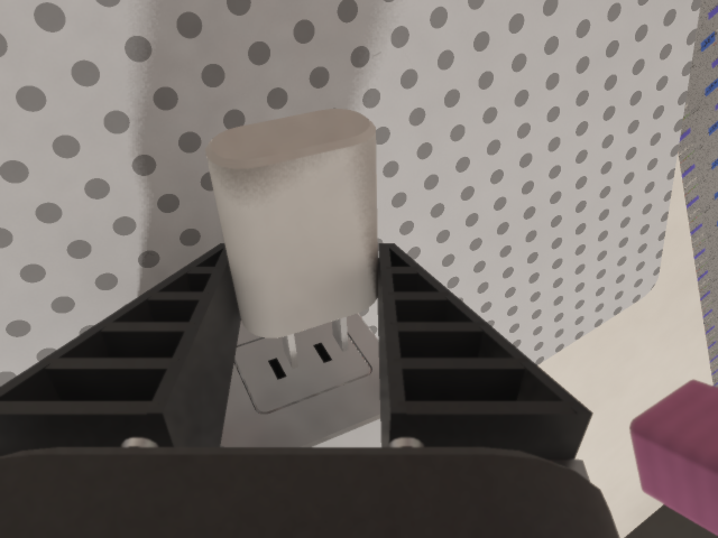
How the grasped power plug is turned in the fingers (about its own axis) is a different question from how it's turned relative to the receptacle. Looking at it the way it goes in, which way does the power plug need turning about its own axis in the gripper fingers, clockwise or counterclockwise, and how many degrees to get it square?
24° clockwise

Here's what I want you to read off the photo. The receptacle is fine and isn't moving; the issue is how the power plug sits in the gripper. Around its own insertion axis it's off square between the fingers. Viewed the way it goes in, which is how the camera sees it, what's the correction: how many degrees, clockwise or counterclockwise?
24 degrees clockwise

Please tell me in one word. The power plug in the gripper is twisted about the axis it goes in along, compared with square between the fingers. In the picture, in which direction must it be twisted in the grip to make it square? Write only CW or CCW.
CW

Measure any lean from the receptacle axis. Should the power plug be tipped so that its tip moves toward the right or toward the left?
Its tip should move toward the left.

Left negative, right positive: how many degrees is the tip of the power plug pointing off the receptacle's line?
2°

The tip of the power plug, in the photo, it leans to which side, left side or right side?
right

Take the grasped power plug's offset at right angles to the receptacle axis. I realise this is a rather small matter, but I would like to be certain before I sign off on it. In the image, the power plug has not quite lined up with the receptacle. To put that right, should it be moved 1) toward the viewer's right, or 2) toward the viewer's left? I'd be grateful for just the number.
2

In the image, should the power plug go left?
Yes

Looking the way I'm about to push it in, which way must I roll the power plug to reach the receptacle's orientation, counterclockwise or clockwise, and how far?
Counterclockwise, 3°.

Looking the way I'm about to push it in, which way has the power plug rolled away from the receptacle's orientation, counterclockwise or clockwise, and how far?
Clockwise, 3°.

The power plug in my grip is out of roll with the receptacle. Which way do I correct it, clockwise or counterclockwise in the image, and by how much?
Counterclockwise, by 3°.

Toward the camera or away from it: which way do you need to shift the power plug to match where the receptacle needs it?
Away
